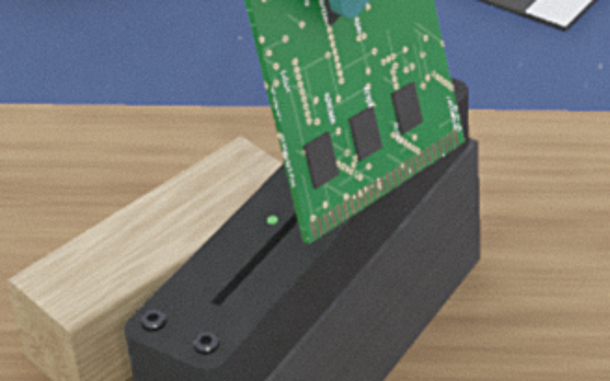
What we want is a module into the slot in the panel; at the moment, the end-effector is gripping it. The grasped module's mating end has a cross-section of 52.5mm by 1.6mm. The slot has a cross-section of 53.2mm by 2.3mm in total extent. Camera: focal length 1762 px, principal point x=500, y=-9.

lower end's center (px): x=388, y=190
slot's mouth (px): x=287, y=226
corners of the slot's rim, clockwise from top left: x=349, y=155, x=358, y=158, x=219, y=306, x=210, y=302
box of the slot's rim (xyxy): [210, 155, 358, 306]
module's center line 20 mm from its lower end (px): x=368, y=101
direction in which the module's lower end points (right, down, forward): [0.19, 0.95, 0.26]
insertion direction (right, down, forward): [0.01, 0.82, 0.57]
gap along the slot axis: 15.3 mm
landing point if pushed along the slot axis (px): x=391, y=244
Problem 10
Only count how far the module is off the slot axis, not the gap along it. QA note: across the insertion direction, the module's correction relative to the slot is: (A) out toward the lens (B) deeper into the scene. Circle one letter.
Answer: B
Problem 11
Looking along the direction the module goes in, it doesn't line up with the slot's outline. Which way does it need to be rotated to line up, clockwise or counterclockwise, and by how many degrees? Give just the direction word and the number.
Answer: counterclockwise 5
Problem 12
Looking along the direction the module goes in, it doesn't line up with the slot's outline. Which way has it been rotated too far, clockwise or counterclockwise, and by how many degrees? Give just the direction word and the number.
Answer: clockwise 5
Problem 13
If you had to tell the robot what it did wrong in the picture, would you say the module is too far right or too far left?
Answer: I'd say it's too far right.
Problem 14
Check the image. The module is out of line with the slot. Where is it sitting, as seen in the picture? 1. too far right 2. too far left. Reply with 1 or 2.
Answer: 1
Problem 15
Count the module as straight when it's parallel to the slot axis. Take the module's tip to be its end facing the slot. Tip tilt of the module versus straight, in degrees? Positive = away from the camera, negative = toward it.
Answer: -21°
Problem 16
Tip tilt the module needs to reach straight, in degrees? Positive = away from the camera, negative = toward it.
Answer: +21°
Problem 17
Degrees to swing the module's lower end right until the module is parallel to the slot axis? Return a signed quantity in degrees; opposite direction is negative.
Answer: -8
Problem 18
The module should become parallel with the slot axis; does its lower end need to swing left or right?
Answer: left
